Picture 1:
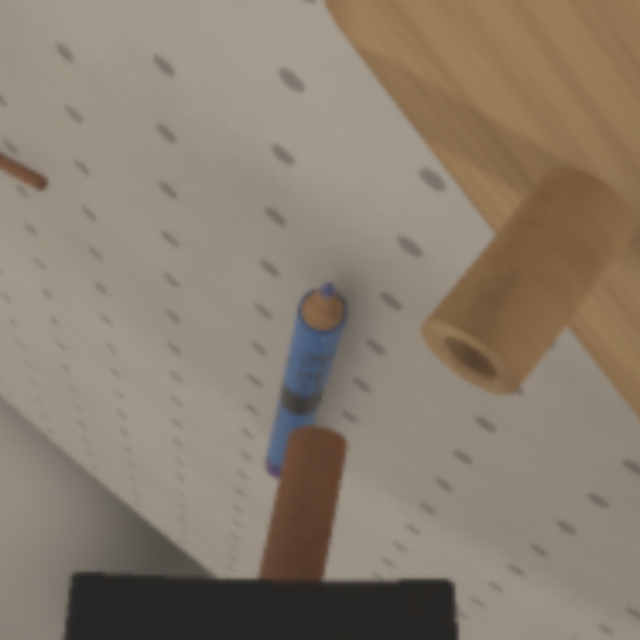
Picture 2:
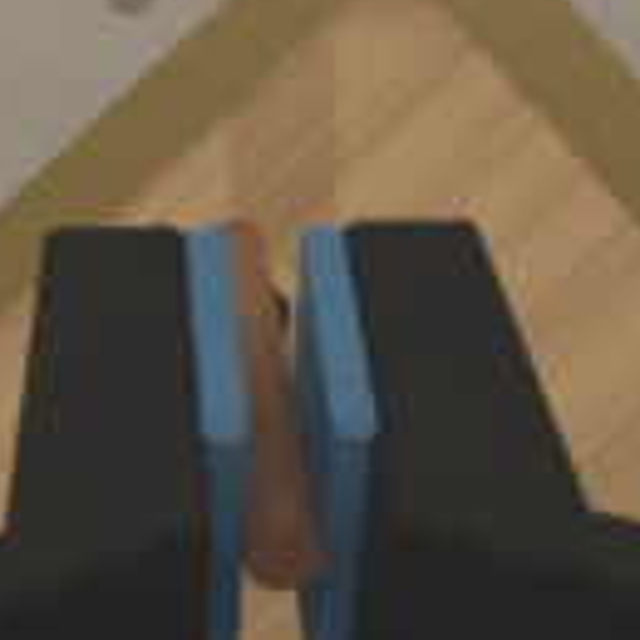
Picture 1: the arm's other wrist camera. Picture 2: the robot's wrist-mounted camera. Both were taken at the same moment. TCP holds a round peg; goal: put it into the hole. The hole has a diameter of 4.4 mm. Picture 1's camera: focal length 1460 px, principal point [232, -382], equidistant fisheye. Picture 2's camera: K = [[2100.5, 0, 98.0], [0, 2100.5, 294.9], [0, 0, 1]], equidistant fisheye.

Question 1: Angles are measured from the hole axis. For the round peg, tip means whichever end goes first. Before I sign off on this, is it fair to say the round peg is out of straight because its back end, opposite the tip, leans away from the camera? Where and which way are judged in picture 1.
No
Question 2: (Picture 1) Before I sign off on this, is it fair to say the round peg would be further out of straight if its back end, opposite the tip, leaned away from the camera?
No
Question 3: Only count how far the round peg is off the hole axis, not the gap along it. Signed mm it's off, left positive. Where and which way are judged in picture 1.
4 mm
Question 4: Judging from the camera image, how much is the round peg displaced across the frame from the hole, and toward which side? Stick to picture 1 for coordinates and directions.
4 mm toward the left
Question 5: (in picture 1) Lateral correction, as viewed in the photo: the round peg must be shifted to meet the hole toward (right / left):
Right
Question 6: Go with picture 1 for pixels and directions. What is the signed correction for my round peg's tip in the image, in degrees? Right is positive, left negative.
26°
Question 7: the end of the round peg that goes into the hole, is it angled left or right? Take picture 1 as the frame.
left
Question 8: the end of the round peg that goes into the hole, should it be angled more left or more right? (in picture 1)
right
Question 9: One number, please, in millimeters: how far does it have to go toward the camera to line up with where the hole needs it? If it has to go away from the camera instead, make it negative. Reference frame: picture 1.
+1 mm
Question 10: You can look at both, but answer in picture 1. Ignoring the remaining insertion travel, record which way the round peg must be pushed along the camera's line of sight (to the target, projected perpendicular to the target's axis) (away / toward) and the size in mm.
Toward, 1 mm
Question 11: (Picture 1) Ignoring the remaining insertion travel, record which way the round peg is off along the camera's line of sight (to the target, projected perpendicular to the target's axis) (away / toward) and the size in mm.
Away, 1 mm
